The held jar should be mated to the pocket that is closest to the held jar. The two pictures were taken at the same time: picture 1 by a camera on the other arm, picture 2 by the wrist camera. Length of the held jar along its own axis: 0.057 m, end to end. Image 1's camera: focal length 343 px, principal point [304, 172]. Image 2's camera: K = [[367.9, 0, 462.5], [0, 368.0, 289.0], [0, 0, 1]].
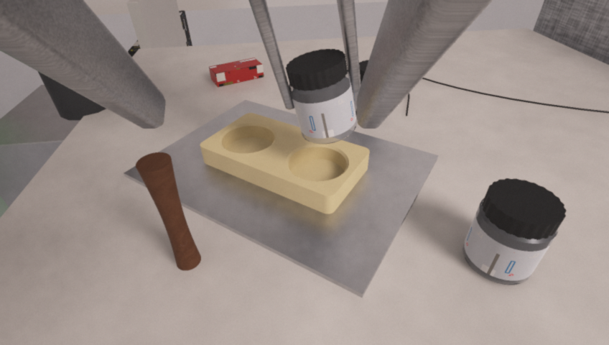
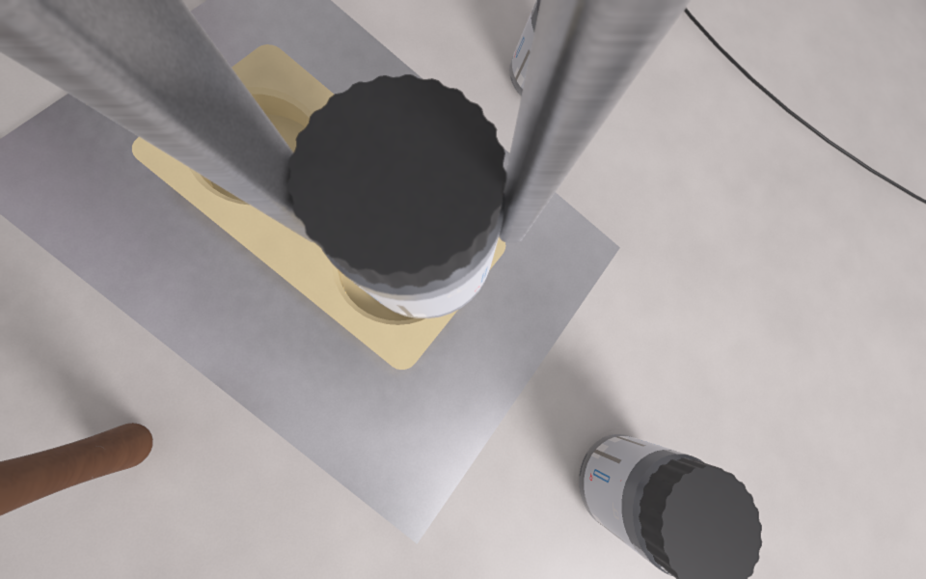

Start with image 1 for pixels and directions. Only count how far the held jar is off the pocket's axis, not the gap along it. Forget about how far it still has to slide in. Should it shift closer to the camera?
No
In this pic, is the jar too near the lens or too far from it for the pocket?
Too near
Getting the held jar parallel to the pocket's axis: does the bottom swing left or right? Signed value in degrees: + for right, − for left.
-12
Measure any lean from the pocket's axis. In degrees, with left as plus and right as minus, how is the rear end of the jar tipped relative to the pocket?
+12°
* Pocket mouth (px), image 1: [317, 161]
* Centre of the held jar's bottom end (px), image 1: [329, 129]
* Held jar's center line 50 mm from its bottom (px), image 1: [317, 70]
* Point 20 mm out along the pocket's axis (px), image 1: [317, 142]
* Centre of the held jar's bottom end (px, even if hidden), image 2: [426, 254]
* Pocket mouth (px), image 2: [398, 261]
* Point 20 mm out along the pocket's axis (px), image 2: [400, 248]
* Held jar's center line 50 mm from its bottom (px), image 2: [403, 186]
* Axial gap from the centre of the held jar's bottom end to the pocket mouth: 36.1 mm
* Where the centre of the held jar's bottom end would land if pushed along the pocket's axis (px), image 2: [417, 277]
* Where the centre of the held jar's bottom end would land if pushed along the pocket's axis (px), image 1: [328, 165]
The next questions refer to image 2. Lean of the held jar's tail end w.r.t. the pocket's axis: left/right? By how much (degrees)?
Left, 12 deg
